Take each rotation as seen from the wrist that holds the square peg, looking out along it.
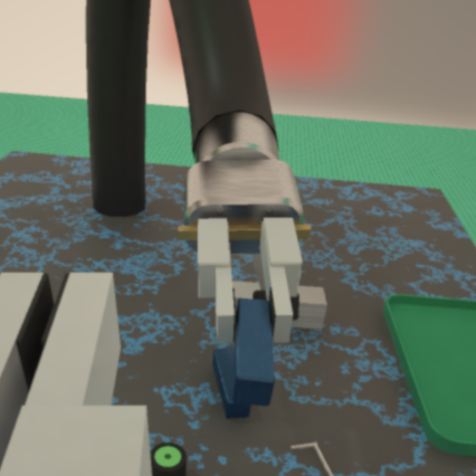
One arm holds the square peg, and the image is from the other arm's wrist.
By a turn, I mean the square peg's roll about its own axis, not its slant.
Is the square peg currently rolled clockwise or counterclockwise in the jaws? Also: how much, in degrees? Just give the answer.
Counterclockwise, 5 degrees
